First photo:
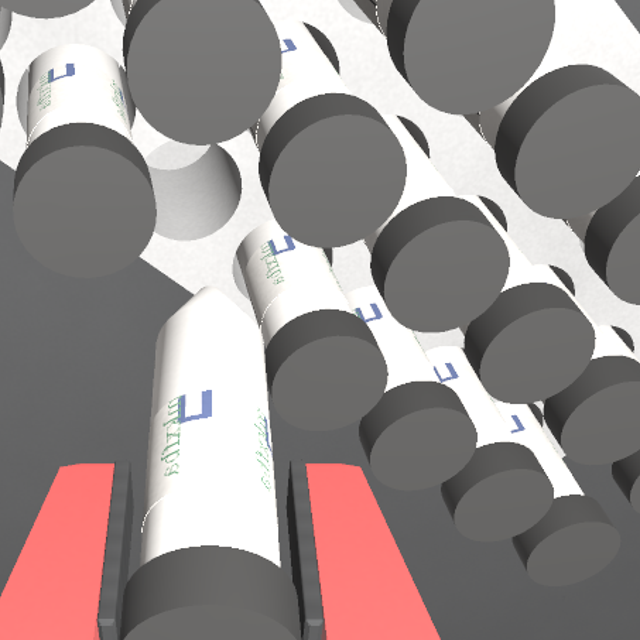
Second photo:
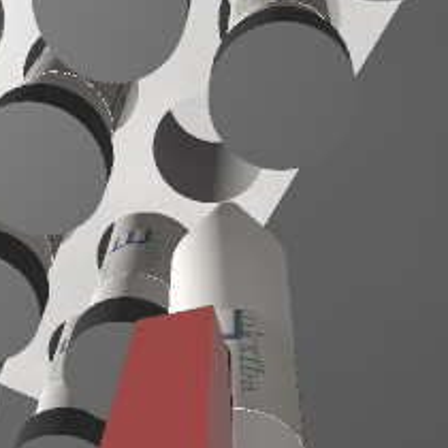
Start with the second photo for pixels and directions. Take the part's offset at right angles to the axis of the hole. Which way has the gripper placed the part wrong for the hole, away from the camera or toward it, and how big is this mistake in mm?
Toward the camera, 1.4 mm.
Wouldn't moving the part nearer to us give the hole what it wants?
No
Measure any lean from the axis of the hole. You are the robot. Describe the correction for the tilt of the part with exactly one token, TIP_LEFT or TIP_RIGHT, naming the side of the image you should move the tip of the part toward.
TIP_RIGHT
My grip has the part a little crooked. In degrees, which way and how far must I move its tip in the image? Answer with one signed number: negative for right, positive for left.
-3°
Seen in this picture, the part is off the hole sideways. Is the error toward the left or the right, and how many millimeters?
Toward the right, 3.7 mm
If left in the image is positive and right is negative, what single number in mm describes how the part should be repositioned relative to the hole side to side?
+3.7 mm
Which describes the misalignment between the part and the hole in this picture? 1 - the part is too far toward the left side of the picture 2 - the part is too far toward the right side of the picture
2
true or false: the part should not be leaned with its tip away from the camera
false
